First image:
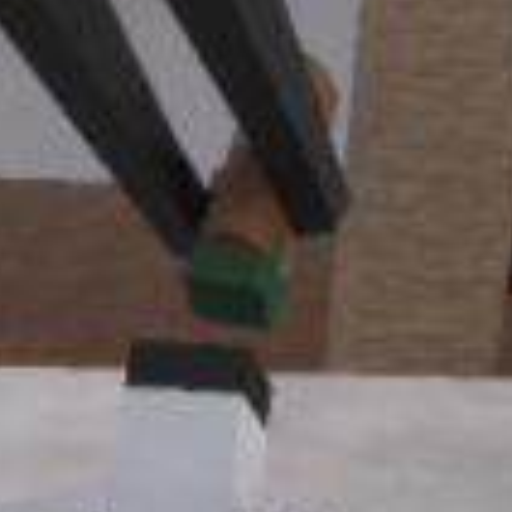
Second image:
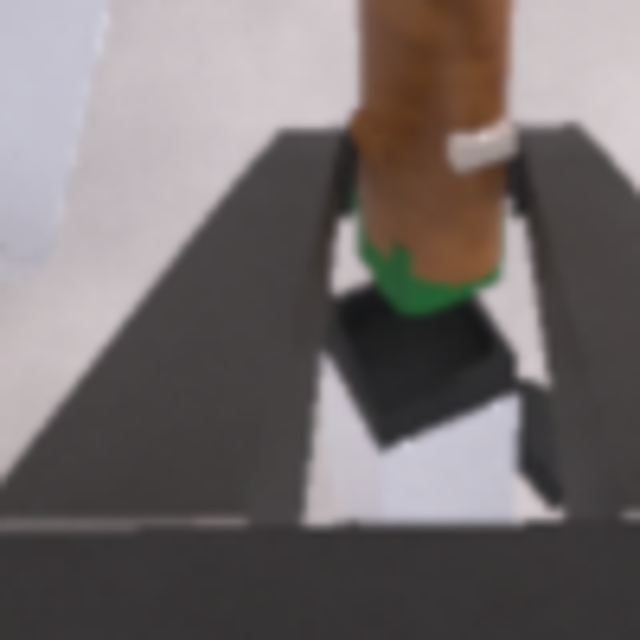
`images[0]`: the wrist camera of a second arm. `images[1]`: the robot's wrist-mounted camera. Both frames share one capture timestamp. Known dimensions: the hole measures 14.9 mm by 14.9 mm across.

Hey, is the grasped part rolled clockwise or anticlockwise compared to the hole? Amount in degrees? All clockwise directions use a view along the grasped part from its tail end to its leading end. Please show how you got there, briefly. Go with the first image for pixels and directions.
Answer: Across its leading end, its midline runs from [187, 297] to [266, 311]
Matched to the hole, that would run from [188, 299] to [266, 310]
So it's rolled about 3° anticlockwise
Final answer: Anticlockwise, 3°
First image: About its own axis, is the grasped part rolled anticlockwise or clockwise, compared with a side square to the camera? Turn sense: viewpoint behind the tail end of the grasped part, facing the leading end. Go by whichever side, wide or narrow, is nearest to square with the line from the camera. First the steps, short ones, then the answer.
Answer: Across its leading end, its midline runs from [187, 297] to [266, 311]
Square to the camera, that would run from [187, 291] to [266, 317]
So it's rolled about 17° clockwise
Final answer: Clockwise
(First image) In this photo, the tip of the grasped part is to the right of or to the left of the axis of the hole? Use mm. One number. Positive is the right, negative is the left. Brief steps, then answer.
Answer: Leading end at [227, 304], hole at [204, 363]
Gap along the axis ≈ 9.6 mm
Pushed straight in, it lands at [218, 365]
Its miss has a component of 13.8 px to the right
Scale that way ≈ 6.75 px/mm
Offset = 13.8 / 6.75 = 2.0 mm
Final answer: 2.0
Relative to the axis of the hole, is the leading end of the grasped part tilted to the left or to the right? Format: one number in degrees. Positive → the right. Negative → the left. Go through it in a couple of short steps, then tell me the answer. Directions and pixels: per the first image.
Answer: Leading end at [227, 304]
20 mm back along its center line: [262, 196]
If it were straight, that would be at [244, 184]
The difference has a component of 19.4 px to the right
At about 6.46 px/mm, that's 19.4 / 6.46 = 3.0 mm
Its tail end leans asin(3.0 / 20) = 9° that way, so its leading end points to the left
Final answer: -9
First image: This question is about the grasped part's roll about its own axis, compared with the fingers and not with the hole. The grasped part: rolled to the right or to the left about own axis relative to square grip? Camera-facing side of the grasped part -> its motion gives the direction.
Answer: Right
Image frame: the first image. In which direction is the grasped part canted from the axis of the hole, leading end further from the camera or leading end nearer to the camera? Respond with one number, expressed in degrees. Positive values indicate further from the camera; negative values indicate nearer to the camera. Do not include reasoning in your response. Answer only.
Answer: -7
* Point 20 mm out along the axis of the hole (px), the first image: [222, 240]
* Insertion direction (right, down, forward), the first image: [-0.14, 0.96, -0.25]
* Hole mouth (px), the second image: [414, 329]
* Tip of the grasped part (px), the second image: [428, 267]
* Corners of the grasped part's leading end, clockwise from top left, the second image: [352, 252], [449, 219], [505, 282], [405, 319]
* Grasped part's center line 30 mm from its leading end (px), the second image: [432, 37]
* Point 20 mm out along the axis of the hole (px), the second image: [411, 214]
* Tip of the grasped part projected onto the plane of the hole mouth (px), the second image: [429, 320]
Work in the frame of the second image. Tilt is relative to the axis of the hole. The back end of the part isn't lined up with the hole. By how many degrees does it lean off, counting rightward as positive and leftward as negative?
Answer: +2°
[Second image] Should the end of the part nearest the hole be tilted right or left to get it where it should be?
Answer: right
